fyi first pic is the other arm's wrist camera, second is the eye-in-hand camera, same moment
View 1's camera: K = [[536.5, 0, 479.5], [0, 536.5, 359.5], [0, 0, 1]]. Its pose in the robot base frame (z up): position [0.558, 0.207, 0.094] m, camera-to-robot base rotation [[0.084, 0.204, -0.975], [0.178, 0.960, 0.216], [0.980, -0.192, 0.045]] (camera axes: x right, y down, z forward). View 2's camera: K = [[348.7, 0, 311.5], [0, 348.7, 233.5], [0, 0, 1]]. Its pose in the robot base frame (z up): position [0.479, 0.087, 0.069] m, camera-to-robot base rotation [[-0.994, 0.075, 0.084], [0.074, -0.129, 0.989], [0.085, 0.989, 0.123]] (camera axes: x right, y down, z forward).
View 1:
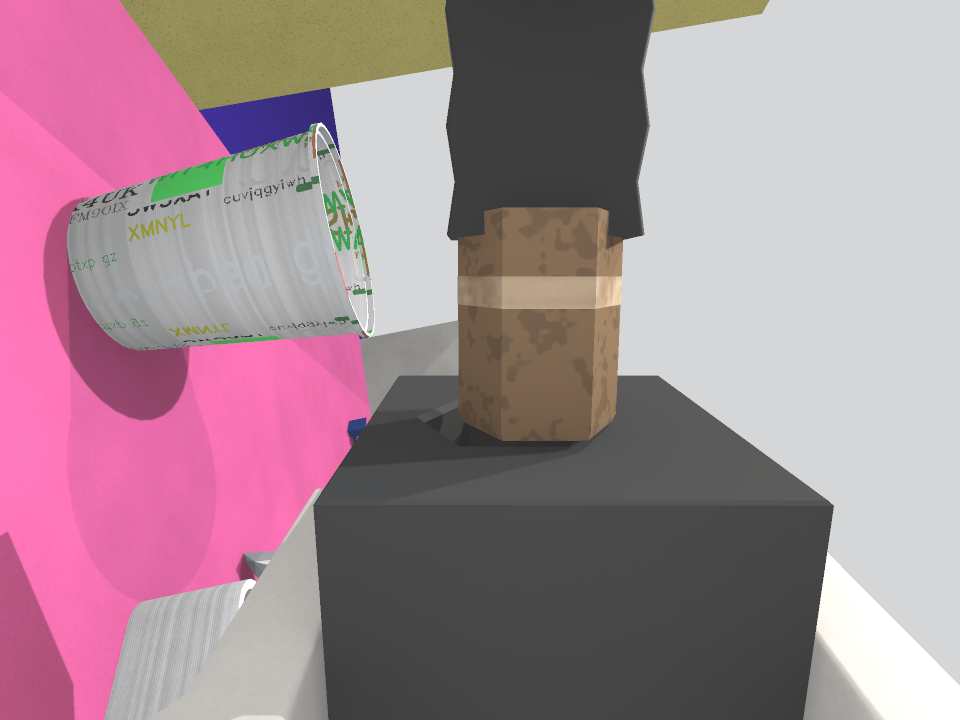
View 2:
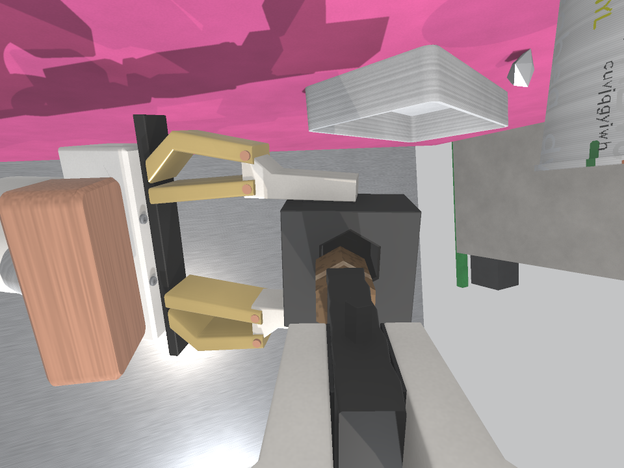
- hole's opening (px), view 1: [510, 417]
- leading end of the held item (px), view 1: [537, 421]
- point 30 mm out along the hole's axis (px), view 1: [512, 223]
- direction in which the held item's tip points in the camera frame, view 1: [0.00, 0.99, 0.16]
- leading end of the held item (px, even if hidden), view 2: [339, 271]
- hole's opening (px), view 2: [349, 262]
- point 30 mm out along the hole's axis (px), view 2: [353, 295]
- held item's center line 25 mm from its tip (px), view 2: [344, 298]
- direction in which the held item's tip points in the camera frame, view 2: [0.01, -0.31, 0.95]
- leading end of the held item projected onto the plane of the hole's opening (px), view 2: [339, 270]
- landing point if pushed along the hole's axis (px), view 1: [537, 425]
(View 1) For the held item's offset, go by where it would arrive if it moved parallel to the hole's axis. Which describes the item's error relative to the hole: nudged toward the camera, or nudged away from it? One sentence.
It's nudged toward the camera.
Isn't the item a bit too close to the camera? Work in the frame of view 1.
Yes
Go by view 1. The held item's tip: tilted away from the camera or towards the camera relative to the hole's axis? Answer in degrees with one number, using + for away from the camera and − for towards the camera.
-3
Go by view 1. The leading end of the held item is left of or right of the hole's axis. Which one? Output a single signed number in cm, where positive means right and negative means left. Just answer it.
0.4
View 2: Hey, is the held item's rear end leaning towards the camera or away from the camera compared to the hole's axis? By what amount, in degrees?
0°
